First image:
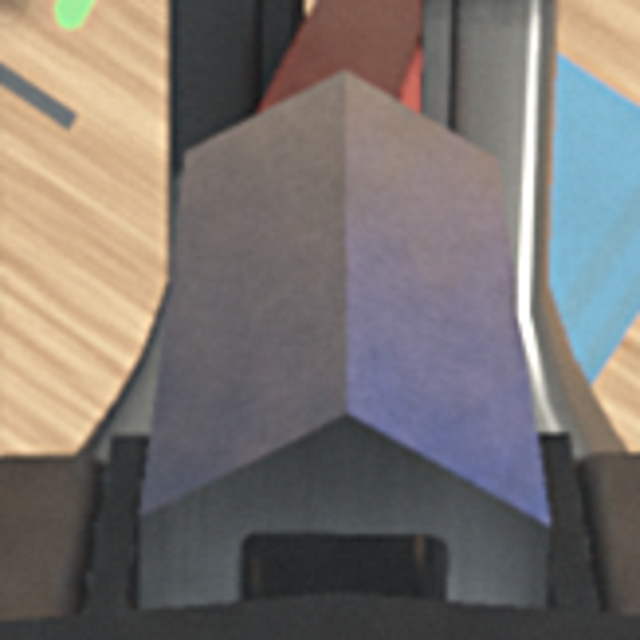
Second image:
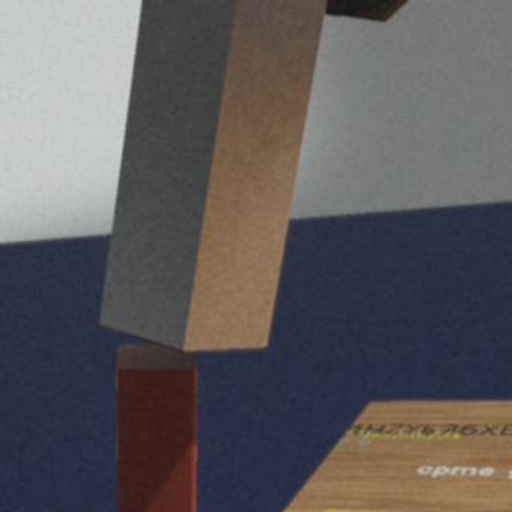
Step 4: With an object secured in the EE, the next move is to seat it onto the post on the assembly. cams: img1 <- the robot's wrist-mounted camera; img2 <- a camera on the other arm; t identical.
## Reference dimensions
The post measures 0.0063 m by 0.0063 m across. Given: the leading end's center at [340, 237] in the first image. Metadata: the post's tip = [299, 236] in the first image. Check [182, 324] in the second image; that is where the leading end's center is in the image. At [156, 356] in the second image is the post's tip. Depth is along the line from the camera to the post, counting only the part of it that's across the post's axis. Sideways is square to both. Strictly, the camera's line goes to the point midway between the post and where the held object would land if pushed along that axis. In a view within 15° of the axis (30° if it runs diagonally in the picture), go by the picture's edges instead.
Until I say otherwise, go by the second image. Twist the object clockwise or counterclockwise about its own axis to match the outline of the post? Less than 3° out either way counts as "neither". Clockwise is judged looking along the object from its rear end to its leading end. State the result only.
neither
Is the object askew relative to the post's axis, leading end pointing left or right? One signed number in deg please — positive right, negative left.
-8
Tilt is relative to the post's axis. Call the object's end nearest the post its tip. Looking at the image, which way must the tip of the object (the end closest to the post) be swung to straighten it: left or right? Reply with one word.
right
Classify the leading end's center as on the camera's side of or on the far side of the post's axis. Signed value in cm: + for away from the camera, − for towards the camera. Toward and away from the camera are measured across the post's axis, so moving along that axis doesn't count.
+0.10
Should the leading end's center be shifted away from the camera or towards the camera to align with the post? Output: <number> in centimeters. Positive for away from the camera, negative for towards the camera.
-0.10
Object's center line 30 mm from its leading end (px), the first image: [341, 558]
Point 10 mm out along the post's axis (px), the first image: [263, 323]
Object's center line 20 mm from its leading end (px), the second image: [220, 73]
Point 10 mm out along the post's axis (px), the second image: [156, 234]
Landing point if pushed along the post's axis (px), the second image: [182, 352]
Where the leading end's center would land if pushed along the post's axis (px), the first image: [347, 218]
